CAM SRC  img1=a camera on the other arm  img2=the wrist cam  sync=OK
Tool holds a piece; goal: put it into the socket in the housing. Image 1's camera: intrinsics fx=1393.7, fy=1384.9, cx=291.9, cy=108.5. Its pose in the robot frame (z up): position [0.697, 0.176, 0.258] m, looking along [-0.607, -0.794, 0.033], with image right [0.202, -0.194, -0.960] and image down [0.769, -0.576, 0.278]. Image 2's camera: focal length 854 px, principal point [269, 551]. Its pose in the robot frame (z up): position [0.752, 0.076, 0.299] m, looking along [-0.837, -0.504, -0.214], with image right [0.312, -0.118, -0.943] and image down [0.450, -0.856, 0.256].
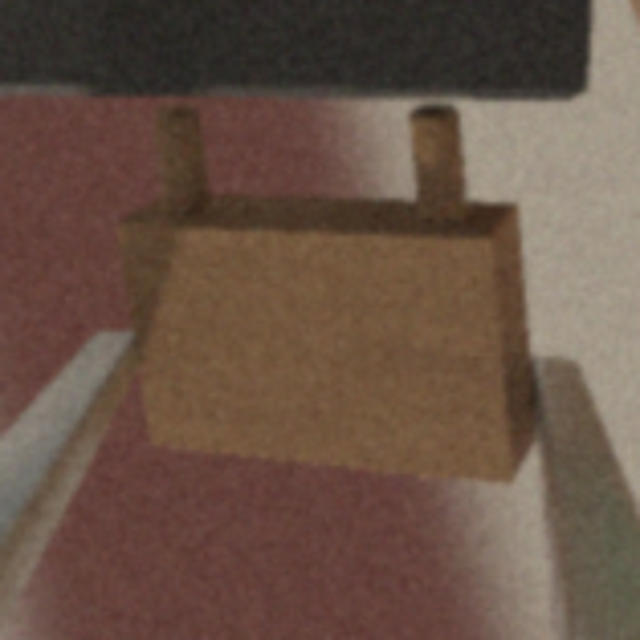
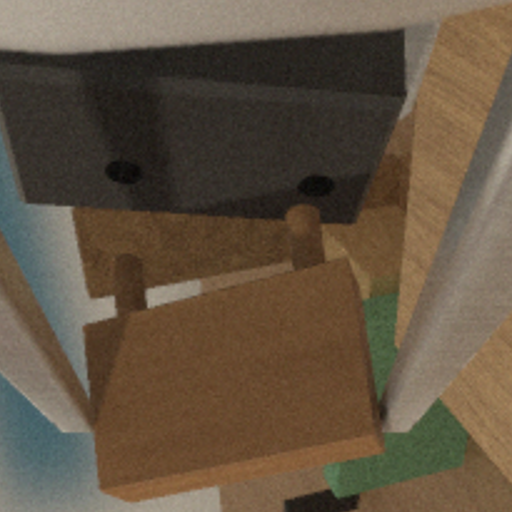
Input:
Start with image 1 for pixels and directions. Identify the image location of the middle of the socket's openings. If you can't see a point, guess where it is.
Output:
[311, 55]
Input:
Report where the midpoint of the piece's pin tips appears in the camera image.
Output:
[298, 108]
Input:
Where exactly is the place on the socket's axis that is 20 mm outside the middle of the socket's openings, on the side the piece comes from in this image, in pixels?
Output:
[309, 229]
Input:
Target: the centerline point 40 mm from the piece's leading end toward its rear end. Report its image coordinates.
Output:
[337, 424]
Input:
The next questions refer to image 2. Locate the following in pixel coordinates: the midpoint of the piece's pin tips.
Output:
[211, 236]
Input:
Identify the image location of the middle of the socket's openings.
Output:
[221, 179]
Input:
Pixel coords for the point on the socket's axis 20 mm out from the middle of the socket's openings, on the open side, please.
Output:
[221, 289]
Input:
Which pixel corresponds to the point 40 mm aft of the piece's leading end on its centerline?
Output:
[240, 458]
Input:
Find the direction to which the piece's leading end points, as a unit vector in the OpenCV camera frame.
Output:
[-0.13, -0.98, 0.16]
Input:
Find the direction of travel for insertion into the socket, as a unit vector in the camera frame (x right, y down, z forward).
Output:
[-0.01, -0.98, 0.18]
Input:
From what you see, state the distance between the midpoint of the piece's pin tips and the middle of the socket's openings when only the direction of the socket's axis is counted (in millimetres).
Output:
7 mm
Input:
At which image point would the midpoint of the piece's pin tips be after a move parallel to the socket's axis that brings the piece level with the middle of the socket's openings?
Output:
[211, 197]
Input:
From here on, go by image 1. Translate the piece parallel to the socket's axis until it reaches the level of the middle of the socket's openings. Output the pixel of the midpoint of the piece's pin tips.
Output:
[299, 45]
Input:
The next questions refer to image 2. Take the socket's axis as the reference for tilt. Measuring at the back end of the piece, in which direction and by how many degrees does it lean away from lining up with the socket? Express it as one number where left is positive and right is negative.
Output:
-7°
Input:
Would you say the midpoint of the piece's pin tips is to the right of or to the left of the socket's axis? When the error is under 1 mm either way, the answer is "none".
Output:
left
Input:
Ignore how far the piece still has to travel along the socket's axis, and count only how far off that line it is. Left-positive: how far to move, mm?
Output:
-2 mm
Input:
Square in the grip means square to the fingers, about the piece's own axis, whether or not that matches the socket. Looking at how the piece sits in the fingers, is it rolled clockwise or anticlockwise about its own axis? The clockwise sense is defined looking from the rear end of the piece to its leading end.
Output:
anticlockwise
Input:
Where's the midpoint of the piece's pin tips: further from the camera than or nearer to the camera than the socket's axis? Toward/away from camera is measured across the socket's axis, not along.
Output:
further
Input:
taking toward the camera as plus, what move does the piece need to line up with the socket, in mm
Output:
+5 mm
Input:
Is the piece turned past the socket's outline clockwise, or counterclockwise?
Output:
counterclockwise
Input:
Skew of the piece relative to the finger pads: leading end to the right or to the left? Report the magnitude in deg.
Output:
left, 7 degrees
